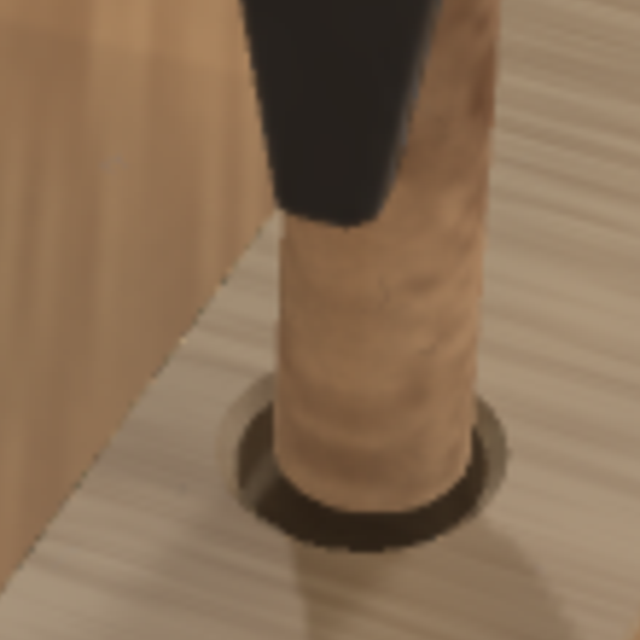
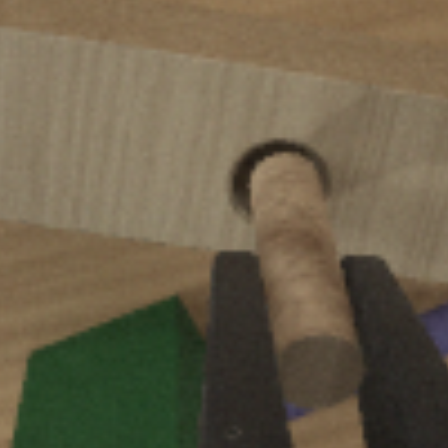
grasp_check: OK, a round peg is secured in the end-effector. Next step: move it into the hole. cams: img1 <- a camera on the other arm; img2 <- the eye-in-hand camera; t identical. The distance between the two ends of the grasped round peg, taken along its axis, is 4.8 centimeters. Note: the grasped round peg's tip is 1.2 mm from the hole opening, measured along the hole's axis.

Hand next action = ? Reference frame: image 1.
It's lined up and straight, so slide it straight in.
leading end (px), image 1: [372, 445]
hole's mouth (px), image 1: [362, 449]
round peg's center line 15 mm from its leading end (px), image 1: [383, 231]
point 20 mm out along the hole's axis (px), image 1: [376, 164]
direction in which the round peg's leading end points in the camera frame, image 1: [-0.06, 0.83, 0.55]
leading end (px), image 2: [284, 185]
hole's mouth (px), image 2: [278, 186]
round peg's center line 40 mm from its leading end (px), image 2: [311, 334]
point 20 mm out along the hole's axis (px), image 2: [289, 251]
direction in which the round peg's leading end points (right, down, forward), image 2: [-0.04, -0.47, 0.88]
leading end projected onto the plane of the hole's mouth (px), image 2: [284, 181]
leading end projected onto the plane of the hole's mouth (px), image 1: [371, 461]
